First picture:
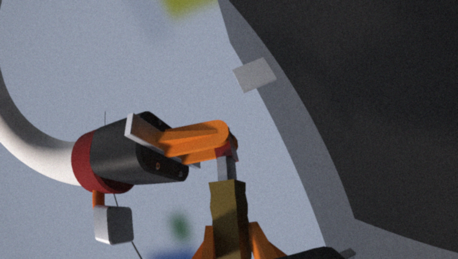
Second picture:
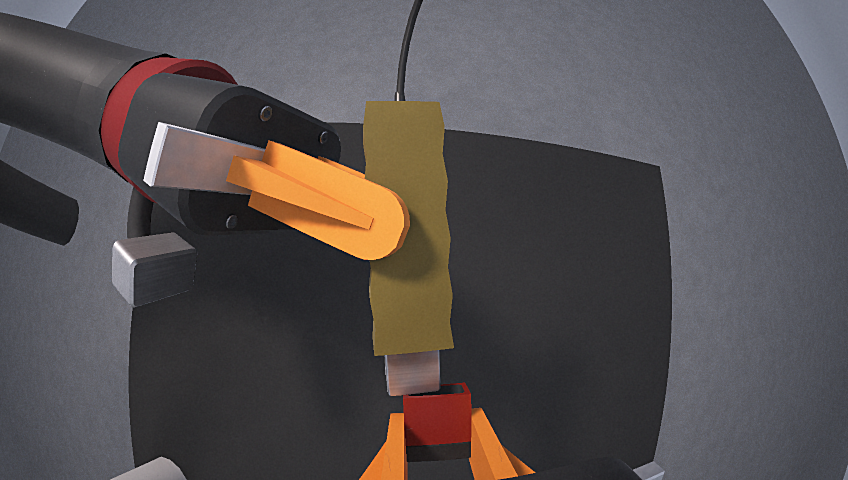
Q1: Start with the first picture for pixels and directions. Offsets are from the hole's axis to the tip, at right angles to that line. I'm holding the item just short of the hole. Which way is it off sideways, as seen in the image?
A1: Left.
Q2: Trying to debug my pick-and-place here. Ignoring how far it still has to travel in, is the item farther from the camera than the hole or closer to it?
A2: Closer
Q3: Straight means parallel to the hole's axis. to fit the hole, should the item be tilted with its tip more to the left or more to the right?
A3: left
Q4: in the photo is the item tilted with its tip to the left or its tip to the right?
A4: right
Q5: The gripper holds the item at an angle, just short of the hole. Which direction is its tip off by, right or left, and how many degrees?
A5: Right, 7.7 degrees
